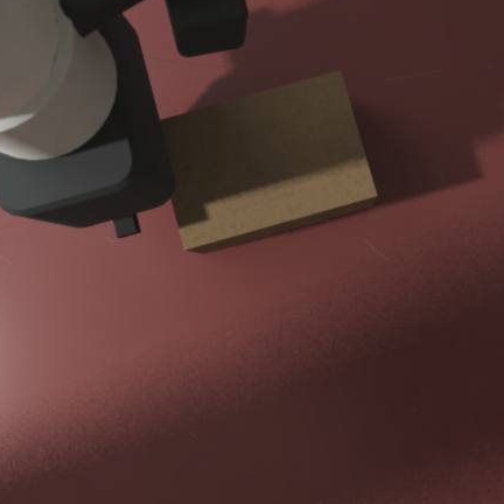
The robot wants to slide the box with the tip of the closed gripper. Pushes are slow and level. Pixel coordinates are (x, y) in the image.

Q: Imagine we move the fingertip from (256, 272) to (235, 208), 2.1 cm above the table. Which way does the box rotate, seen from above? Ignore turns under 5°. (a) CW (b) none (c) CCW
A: a
